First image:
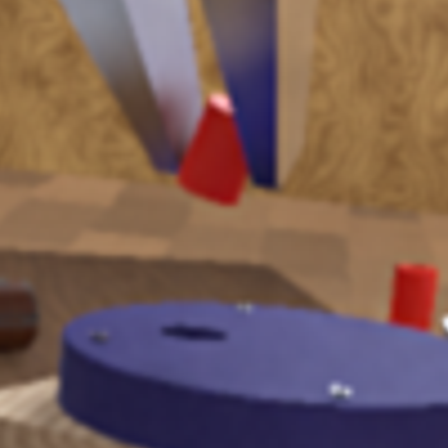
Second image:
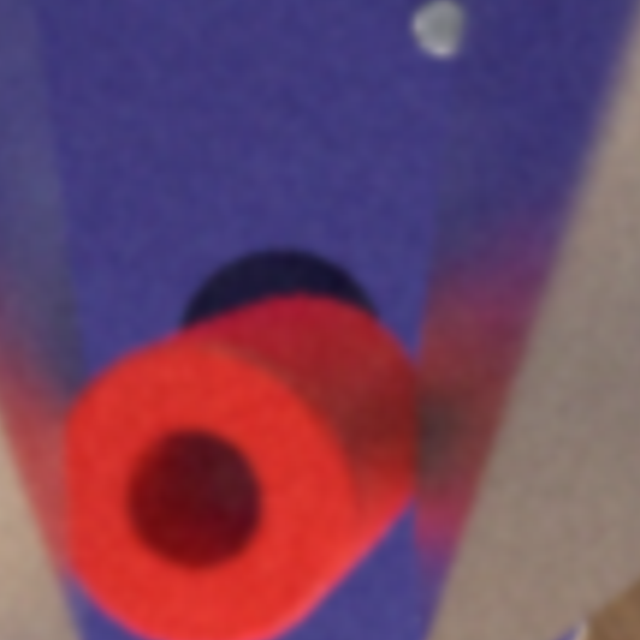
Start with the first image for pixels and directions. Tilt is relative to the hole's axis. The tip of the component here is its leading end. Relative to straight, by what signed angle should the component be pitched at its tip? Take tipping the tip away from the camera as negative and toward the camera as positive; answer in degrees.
+6.1°
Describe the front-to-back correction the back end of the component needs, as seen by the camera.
Leaning away from the camera
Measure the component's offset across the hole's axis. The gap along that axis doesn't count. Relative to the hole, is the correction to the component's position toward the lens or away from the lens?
Toward the lens
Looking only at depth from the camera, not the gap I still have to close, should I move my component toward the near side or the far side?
Toward the near side.
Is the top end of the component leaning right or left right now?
Right
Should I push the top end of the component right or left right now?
Left
